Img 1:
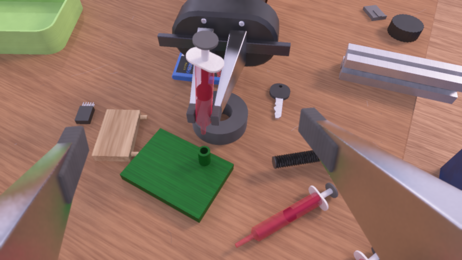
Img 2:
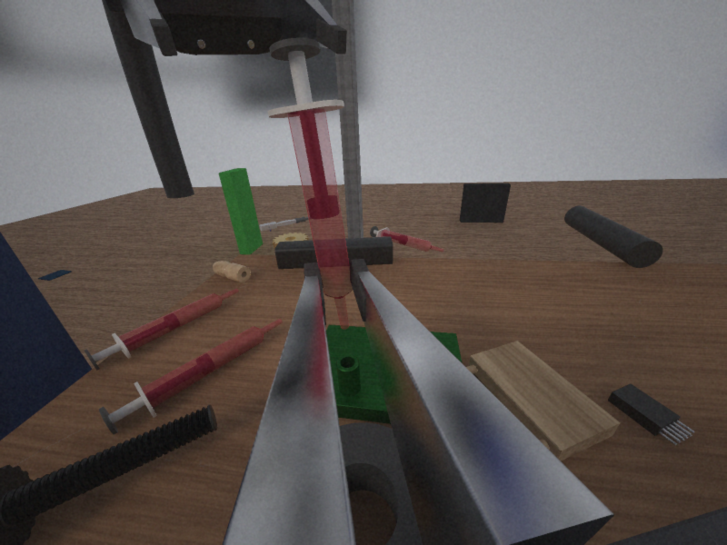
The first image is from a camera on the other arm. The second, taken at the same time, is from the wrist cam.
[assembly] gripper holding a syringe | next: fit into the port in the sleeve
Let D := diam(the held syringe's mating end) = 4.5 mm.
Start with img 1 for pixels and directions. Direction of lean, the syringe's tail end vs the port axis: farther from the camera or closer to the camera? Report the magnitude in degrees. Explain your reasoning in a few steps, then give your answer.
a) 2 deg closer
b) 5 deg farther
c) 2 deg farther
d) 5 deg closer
Leading end at (203, 132)
50 mm back along its center line: (204, 94)
If it were straight, that would be at (200, 89)
The difference has a component of 4.2 px closer to the camera
At about 1.06 px/mm, that's 4.2 / 1.06 = 4.0 mm
Its tail end leans asin(4.0 / 50) = 5° that way, so its leading end points farther from the camera
Final answer: d

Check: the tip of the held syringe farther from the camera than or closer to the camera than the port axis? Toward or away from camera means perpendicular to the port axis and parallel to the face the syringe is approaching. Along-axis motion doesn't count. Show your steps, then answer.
Img 1: leading end at (203, 132), port at (204, 150)
Img 2: leading end at (344, 326), port at (347, 362)
Let g be the gap along the axis, d the offset away from img 1's camera, and s the offset to the right in img 1
s ≈ 0.5 mm
In img 1 it looks 14.4 mm out along the axis: 0.55 g + 0.84 d = 14.4
In img 2 it looks 14.6 mm out along the axis: 0.71 g - 0.67 d - 0.23 s = 14.6
Solving: g = 22.8 mm, d = 2.2 mm
Final answer: Farther

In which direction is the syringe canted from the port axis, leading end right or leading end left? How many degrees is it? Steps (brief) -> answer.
Leading end at (203, 132)
50 mm back along its center line: (204, 94)
If it were straight, that would be at (200, 89)
The difference has a component of 3.6 px right
At about 1.47 px/mm, that's 3.6 / 1.47 = 2.4 mm
Its tail end leans asin(2.4 / 50) = 3° that way, so its leading end points left
Final answer: Left, 3 deg
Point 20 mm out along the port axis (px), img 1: (203, 137)
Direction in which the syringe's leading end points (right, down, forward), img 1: [-0.09, 0.54, 0.84]
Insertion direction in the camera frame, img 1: [-0.03, 0.60, 0.80]
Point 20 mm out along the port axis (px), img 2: (344, 328)
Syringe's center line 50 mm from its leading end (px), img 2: (324, 212)
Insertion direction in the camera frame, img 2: [0.04, 0.89, 0.46]
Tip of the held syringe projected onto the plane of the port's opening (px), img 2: (348, 365)
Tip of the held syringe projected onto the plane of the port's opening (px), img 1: (204, 148)
